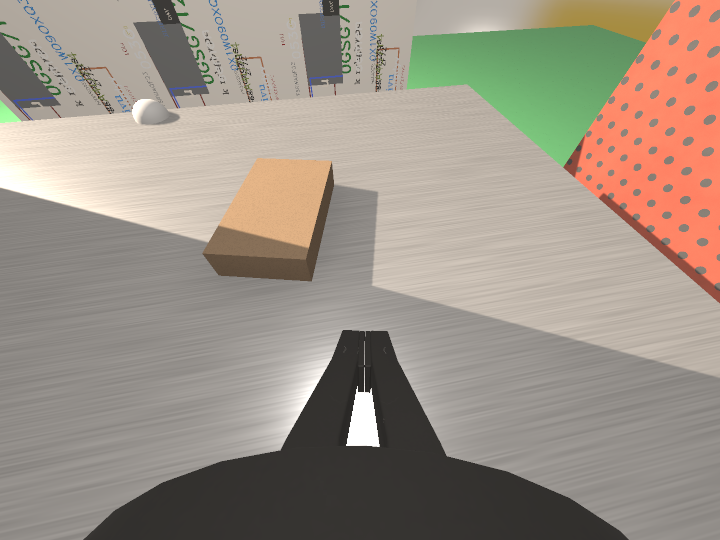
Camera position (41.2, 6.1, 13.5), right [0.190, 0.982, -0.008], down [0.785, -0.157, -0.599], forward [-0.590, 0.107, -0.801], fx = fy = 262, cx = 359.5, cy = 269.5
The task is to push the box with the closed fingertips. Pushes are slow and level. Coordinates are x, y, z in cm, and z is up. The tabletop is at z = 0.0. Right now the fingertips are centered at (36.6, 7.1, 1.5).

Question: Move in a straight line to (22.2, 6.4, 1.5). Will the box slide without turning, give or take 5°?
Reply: No

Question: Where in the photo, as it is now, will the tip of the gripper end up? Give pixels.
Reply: (320, 172)

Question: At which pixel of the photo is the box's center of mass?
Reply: (281, 212)

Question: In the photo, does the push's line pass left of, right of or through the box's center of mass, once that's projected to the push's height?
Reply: Right of it

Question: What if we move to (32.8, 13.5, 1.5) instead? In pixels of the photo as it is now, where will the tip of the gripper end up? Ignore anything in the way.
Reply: (459, 261)

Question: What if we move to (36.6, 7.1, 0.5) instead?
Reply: (364, 349)
